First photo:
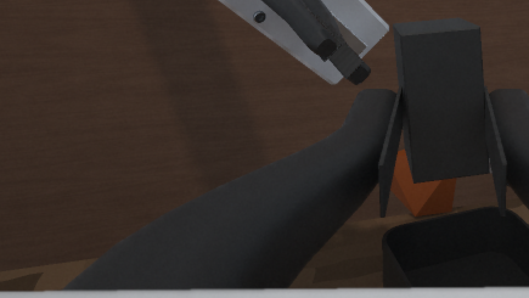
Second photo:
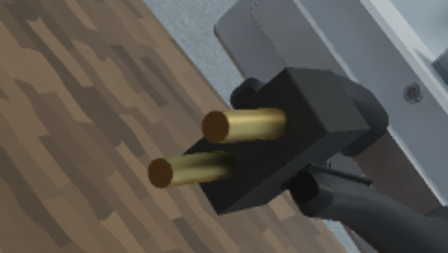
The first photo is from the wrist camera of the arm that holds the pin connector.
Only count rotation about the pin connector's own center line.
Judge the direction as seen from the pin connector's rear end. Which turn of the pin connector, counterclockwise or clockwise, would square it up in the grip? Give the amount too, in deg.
Clockwise, 5°
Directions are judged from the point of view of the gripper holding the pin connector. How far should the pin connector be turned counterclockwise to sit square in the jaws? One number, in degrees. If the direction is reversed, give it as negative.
-5
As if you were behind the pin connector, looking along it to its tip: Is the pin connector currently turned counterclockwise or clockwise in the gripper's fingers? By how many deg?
Counterclockwise, 5°
